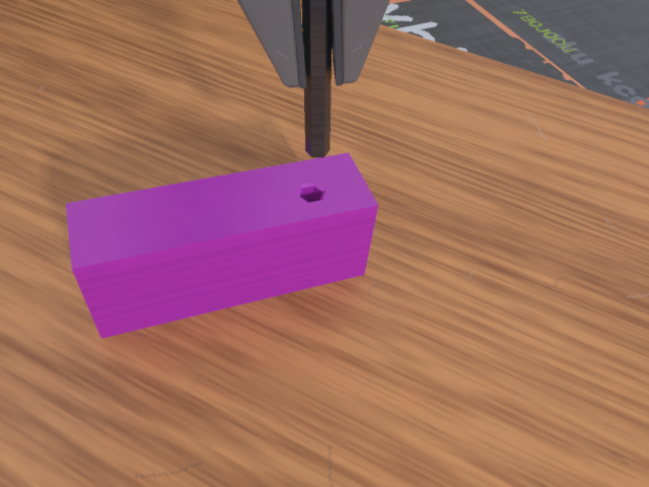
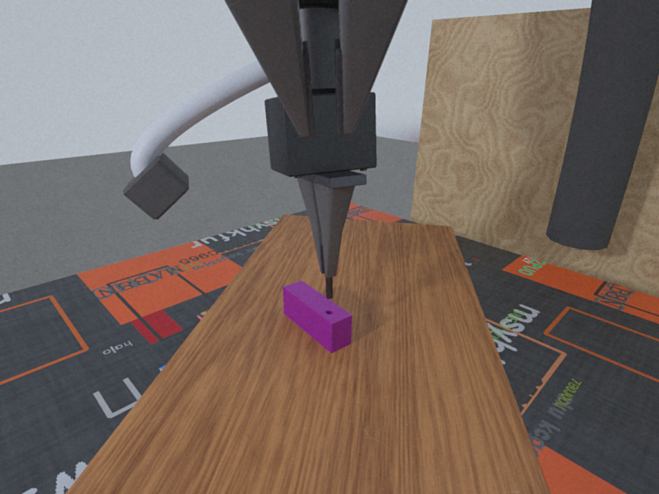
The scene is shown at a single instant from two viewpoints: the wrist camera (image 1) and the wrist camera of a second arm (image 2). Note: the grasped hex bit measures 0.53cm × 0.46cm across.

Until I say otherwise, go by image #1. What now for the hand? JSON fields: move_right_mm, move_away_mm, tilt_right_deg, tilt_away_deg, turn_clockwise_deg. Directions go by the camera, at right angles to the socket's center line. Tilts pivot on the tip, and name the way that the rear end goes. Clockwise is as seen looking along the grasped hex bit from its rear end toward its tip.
{"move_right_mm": -0.7, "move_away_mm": 0.5, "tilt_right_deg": 4, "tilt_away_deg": 2, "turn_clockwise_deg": -16}

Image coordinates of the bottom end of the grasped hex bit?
(317, 151)

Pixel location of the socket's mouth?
(311, 192)

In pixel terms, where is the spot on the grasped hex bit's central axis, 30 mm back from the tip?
(317, 23)

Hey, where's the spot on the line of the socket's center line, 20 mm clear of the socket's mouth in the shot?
(316, 123)

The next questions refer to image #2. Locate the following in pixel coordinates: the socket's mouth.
(329, 311)

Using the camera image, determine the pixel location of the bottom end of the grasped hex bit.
(329, 297)

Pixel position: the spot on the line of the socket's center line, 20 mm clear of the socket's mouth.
(330, 288)

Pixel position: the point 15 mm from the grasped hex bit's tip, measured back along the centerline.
(329, 279)

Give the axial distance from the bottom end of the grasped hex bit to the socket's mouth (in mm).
12.8 mm

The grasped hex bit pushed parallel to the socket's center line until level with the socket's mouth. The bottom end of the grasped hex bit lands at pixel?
(329, 312)

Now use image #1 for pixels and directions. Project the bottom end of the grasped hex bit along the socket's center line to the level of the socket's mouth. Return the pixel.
(314, 193)
